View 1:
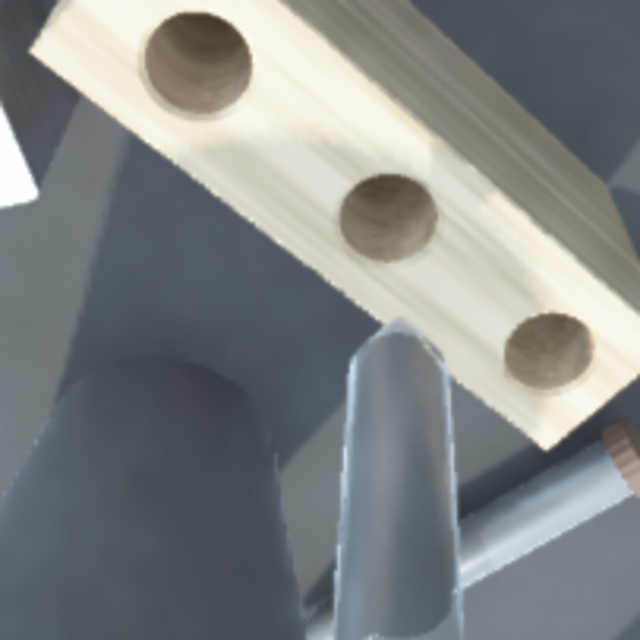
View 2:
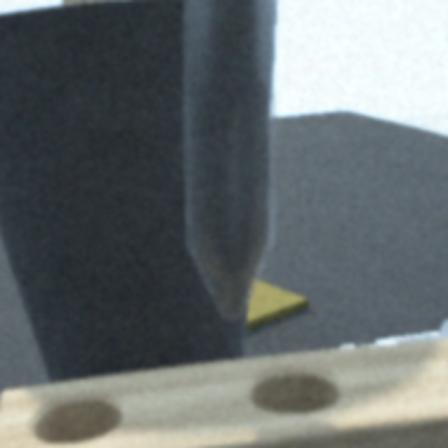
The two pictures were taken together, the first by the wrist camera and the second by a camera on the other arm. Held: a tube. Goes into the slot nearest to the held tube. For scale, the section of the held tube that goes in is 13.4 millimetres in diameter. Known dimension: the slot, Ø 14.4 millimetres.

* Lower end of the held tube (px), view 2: (232, 315)
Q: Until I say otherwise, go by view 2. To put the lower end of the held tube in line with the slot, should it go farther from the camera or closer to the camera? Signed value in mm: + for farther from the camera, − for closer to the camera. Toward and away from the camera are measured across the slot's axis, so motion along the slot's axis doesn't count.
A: -6.0
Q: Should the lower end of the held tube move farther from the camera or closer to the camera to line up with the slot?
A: Closer
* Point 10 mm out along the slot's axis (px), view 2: (293, 332)
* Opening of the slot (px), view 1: (388, 221)
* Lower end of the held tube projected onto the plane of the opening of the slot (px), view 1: (395, 288)
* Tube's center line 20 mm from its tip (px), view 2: (230, 193)
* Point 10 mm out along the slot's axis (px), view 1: (391, 255)
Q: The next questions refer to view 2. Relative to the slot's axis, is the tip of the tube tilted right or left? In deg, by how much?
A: 1.9° left
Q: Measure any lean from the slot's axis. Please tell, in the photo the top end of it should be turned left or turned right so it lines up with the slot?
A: left
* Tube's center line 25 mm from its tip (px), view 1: (399, 434)
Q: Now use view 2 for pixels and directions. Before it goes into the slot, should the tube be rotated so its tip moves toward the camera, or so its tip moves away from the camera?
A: It should be rotated so its tip moves away from the camera.
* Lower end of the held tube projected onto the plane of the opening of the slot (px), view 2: (235, 374)
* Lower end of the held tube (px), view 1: (399, 326)
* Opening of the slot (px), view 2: (294, 389)
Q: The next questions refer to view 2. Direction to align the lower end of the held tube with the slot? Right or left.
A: Right
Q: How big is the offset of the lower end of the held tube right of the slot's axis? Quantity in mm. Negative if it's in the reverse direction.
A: -9.4
